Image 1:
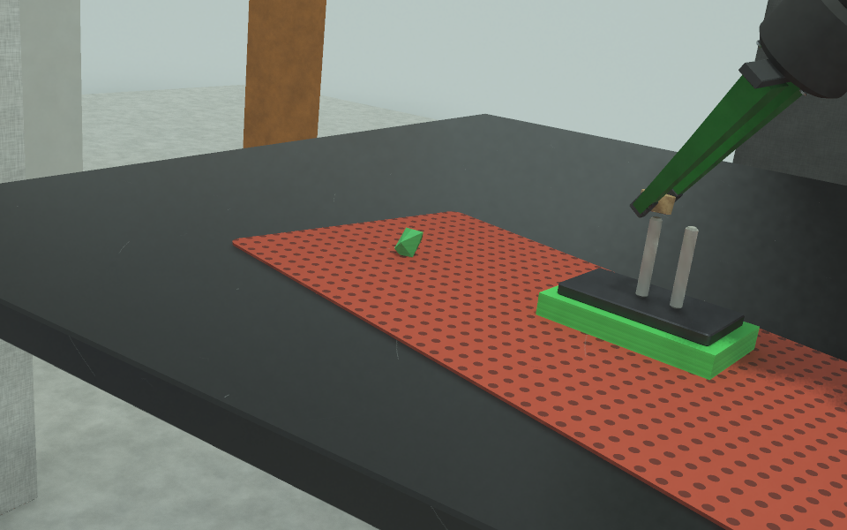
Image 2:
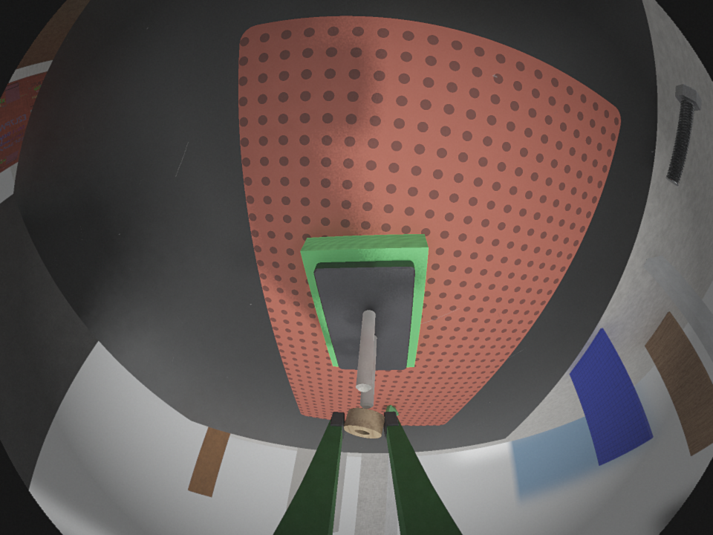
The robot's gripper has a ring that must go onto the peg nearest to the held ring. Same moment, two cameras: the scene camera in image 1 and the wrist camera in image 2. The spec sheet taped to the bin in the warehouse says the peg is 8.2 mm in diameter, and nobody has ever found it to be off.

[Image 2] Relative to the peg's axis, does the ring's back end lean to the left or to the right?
Left

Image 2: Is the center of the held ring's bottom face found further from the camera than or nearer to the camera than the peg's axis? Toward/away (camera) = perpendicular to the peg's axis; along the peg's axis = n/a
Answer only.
Further
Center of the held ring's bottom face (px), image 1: [654, 210]
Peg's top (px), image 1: [656, 217]
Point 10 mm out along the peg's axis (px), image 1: [659, 202]
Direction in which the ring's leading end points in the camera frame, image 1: [-0.21, 0.96, 0.20]
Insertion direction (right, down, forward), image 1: [-0.11, 0.94, 0.31]
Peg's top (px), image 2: [366, 407]
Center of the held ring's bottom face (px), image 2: [366, 415]
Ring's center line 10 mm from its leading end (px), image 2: [362, 429]
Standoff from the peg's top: 4.2 mm
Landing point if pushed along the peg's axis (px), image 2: [366, 408]
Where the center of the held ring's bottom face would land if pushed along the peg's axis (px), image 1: [652, 216]
